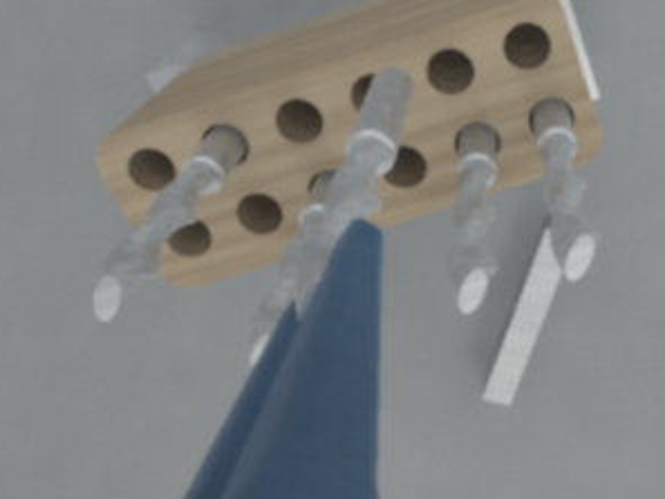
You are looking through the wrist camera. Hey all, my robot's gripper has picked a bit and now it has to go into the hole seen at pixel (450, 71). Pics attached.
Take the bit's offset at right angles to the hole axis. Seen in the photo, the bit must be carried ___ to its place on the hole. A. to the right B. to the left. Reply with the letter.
A

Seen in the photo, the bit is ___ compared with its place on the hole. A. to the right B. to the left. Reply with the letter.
B
